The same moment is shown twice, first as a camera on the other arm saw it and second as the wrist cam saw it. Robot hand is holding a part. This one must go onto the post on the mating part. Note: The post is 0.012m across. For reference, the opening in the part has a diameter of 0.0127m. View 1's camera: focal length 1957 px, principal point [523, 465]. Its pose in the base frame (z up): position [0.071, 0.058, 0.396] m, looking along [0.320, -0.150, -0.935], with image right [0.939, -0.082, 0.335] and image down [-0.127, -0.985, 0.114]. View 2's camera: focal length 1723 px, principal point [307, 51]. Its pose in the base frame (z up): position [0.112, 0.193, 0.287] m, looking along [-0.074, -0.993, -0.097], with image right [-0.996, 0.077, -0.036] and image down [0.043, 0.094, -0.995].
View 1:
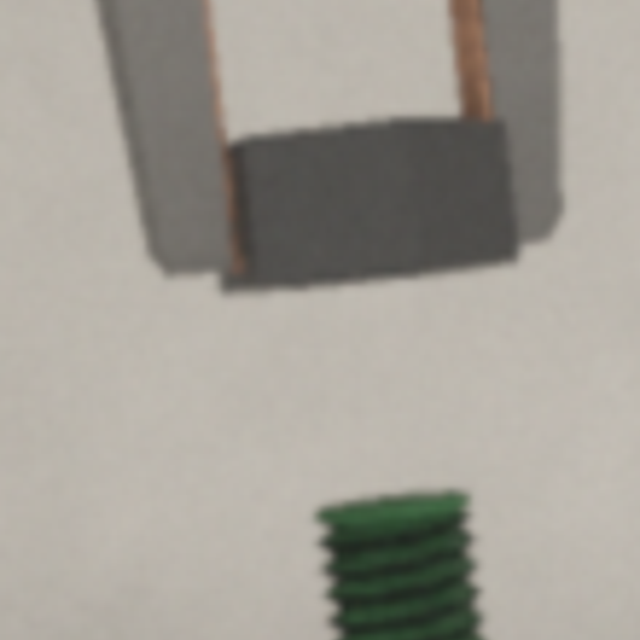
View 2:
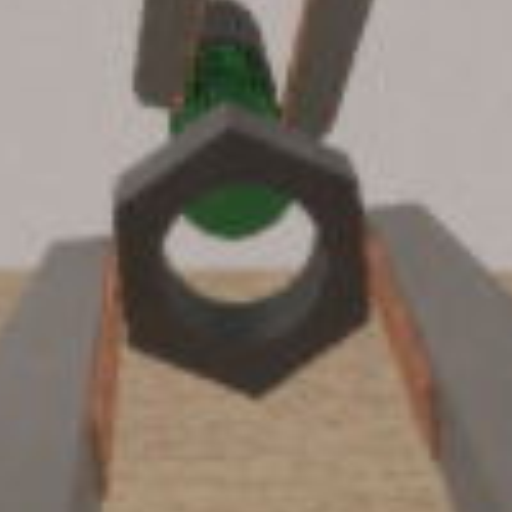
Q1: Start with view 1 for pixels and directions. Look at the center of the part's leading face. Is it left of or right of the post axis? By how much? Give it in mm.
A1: right, 0.2 mm
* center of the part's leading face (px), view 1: [368, 279]
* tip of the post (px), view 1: [391, 500]
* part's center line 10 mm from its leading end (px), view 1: [353, 140]
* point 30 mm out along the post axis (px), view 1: [343, 84]
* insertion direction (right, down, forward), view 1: [0.11, 0.99, 0.07]
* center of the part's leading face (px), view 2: [238, 229]
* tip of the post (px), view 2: [233, 180]
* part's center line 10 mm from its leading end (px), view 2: [243, 264]
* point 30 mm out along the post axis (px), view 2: [248, 280]
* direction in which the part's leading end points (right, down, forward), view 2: [-0.08, -0.17, 0.98]
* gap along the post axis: 16.0 mm
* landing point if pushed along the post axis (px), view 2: [231, 181]
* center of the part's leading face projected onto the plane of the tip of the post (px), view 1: [394, 500]
